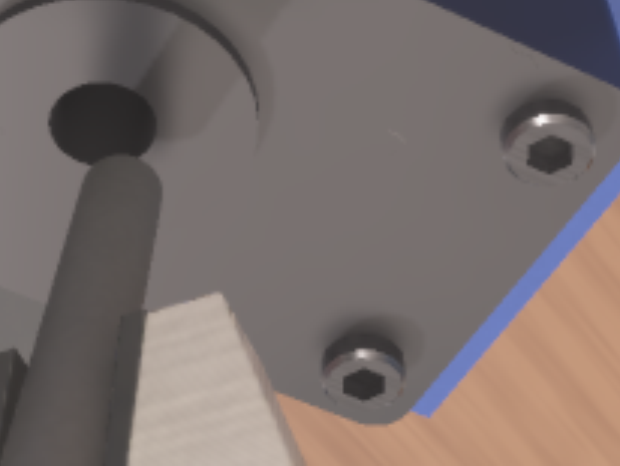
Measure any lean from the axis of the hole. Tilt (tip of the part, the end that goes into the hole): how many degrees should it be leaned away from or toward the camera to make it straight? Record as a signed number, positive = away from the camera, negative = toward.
-15°
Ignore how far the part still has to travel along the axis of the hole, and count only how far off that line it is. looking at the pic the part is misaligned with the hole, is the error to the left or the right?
to the right
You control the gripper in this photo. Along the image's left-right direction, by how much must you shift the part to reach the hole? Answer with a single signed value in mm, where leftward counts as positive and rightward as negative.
+2 mm
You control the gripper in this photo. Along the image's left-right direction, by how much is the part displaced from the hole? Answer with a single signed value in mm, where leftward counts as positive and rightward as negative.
-2 mm
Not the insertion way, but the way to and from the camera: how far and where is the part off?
3 mm too far from the camera
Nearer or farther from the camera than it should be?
farther
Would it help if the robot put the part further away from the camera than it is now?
No
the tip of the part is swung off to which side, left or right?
right
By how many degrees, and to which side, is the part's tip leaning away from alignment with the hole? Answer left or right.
3 degrees, right
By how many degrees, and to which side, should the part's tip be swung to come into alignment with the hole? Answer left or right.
3 degrees, left
